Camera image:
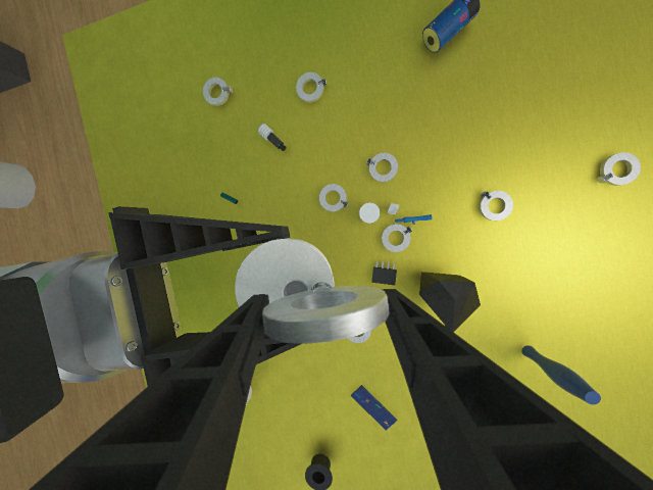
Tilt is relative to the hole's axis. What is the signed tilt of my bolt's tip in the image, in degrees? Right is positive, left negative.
-2.9°
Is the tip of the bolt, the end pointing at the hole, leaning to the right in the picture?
No
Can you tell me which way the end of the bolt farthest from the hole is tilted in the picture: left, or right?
Right
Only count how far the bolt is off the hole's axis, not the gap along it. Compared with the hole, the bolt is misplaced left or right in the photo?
Right
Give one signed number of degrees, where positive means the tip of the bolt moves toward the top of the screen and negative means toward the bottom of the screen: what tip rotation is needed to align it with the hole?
1.7
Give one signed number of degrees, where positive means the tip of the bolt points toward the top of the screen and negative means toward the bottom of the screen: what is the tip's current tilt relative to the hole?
-1.7
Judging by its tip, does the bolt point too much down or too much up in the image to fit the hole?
down
